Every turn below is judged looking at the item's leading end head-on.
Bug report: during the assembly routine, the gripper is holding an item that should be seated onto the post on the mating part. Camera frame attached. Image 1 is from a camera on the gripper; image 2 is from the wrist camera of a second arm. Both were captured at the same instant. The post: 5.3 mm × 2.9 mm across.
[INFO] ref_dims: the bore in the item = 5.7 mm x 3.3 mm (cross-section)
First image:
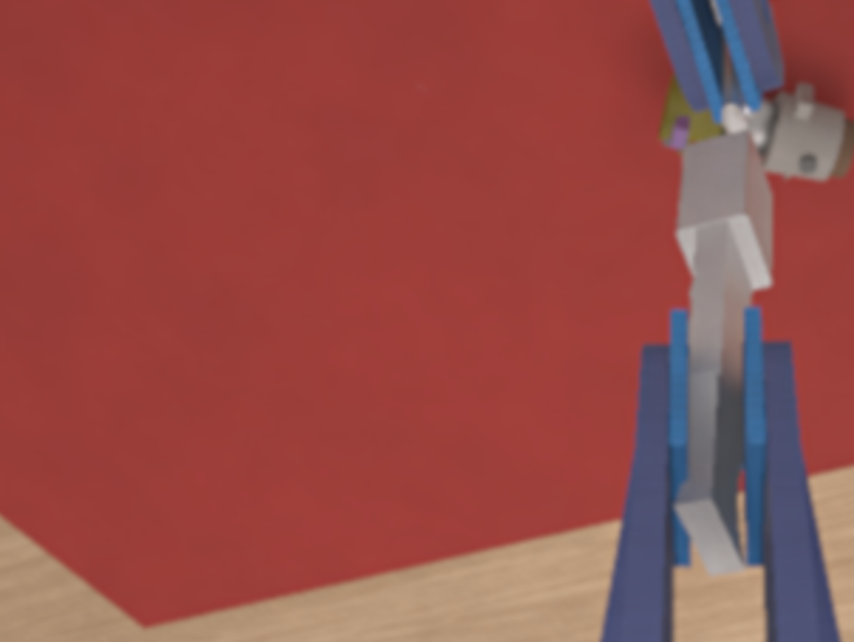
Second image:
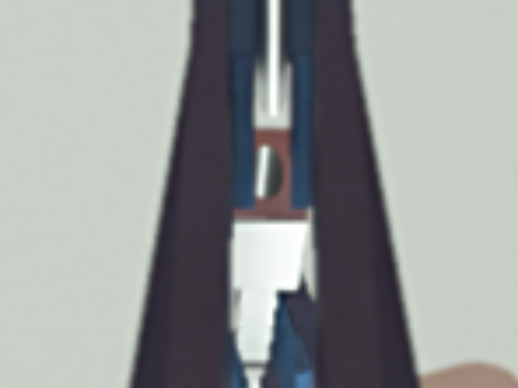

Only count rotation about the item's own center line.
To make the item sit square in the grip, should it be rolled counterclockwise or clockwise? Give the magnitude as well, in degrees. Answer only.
16° counterclockwise
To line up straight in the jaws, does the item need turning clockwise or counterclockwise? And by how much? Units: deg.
16° counterclockwise
